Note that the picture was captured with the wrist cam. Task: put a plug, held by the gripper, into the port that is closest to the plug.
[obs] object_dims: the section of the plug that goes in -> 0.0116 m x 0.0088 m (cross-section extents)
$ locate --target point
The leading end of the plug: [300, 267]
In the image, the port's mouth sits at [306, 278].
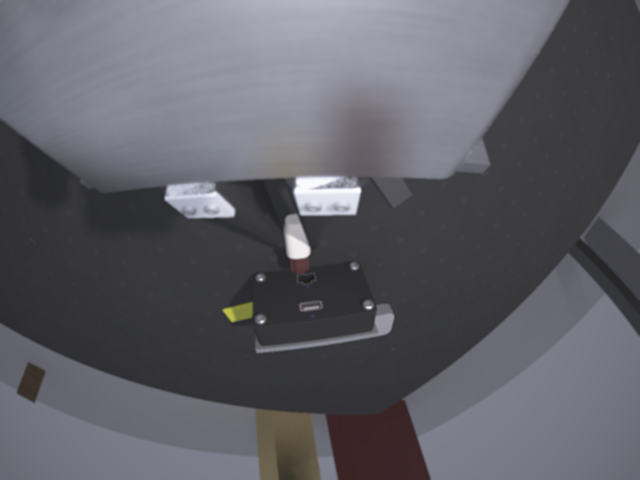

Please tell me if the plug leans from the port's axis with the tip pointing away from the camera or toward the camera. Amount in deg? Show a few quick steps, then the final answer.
Tip at [300, 267]
30 mm back along its center line: [296, 233]
If it were straight, that would be at [296, 230]
The difference has a component of 2.6 px toward the camera
At about 0.96 px/mm, that's 2.6 / 0.96 = 2.7 mm
Its back end leans asin(2.7 / 30) = 5° that way, so its tip points away from the camera
Final answer: Away, 5 degrees
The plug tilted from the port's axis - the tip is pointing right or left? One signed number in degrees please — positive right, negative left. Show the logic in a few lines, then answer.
Tip at [300, 267]
30 mm back along its center line: [296, 233]
If it were straight, that would be at [296, 230]
The difference has a component of 0.0 px right
At about 1.69 px/mm, that's 0.0 / 1.69 = 0.0 mm
Its back end leans asin(0.0 / 30) = 0° that way
Final answer: 0
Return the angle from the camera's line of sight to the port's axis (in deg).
46 degrees
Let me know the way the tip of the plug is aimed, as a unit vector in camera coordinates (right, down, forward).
[0.02, 0.75, 0.67]
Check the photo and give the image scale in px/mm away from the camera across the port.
1.0
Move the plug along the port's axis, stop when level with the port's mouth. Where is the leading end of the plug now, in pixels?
[301, 280]
